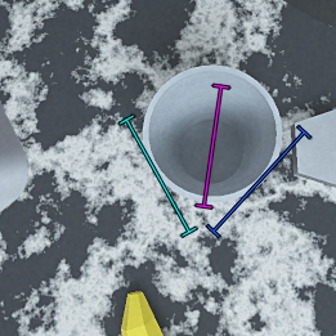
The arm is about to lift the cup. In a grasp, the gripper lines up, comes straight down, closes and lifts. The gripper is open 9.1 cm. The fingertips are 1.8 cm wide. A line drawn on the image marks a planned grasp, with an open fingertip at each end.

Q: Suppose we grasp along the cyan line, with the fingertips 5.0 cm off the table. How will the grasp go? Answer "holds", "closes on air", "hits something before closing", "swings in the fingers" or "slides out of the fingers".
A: slides out of the fingers
